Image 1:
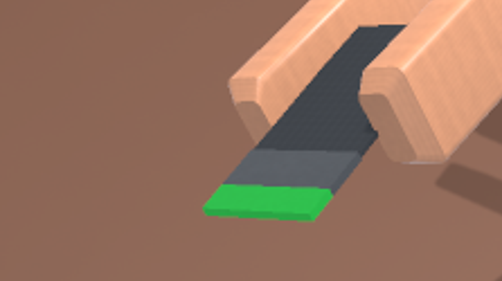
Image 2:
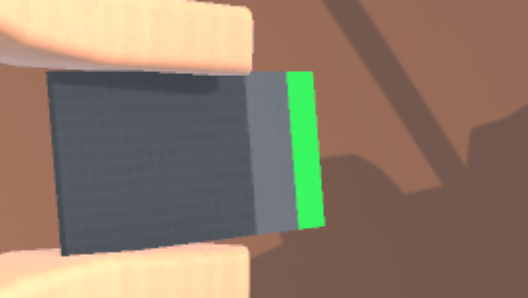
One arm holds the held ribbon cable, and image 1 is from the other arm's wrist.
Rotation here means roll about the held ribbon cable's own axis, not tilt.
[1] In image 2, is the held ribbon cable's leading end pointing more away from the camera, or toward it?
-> away
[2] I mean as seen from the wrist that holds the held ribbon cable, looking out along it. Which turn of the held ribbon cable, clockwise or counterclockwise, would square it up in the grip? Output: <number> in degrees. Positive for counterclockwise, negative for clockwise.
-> -5
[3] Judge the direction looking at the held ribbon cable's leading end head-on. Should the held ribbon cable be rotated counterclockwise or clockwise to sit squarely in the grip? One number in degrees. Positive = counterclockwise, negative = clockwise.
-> 5
